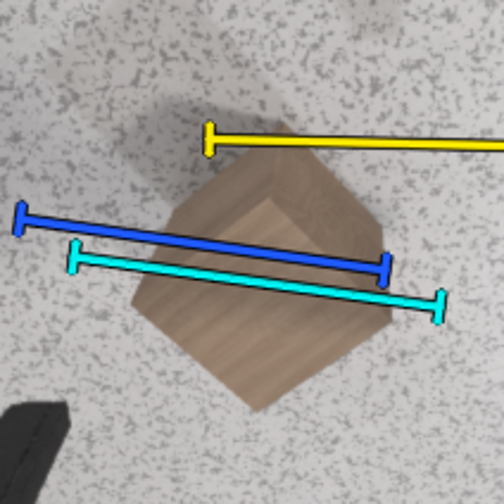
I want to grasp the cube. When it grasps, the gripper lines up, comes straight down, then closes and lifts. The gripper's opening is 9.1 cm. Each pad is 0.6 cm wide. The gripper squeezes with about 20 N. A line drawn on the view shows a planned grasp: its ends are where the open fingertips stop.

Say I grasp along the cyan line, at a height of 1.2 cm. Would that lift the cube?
No
